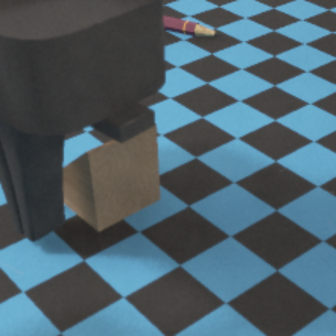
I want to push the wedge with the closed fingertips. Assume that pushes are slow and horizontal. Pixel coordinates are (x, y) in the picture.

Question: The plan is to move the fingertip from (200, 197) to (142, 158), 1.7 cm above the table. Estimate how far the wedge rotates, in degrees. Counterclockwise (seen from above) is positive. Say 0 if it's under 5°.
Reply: 35
